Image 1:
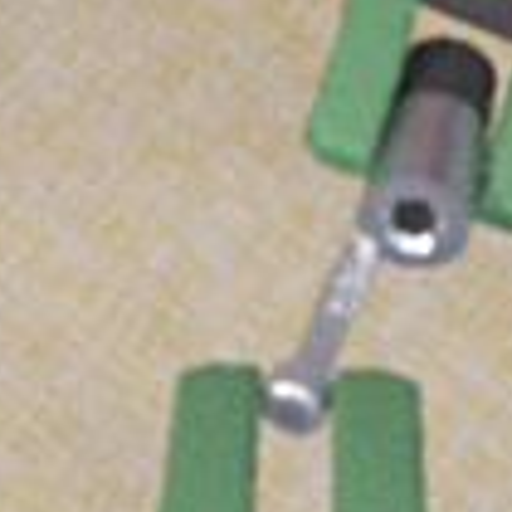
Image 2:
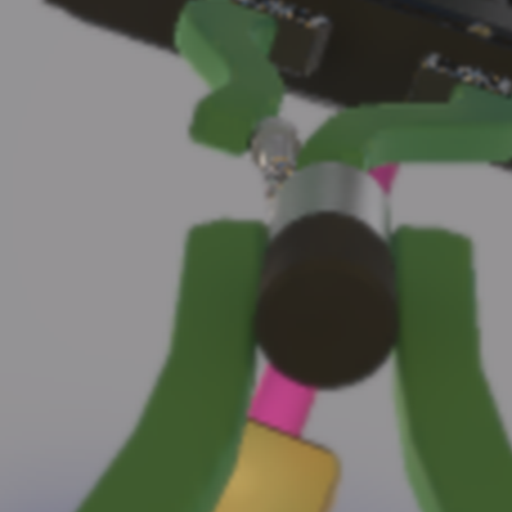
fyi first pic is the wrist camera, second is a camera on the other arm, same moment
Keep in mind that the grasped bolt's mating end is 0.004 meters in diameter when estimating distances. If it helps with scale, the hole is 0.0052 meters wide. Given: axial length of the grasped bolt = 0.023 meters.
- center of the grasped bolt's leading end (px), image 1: [361, 247]
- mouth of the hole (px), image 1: [412, 224]
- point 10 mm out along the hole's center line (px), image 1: [398, 289]
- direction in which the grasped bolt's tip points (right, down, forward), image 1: [0.33, -0.65, 0.68]
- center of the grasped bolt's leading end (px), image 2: [285, 209]
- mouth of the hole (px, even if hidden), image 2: [330, 219]
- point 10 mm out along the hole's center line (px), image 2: [331, 187]
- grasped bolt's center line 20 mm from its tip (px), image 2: [275, 148]
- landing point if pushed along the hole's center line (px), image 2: [282, 237]
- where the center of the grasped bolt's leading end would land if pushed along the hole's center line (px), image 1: [375, 194]
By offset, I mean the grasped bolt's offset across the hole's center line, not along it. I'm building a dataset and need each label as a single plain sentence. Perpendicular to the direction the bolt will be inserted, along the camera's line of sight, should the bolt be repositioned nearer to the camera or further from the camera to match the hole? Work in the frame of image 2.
It should be repositioned nearer to the camera.
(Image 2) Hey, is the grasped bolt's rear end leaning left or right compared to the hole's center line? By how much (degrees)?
left, 6°
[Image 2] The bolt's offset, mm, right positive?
-4.7 mm
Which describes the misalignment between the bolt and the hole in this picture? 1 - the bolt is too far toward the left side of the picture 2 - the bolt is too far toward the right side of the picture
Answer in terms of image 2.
1
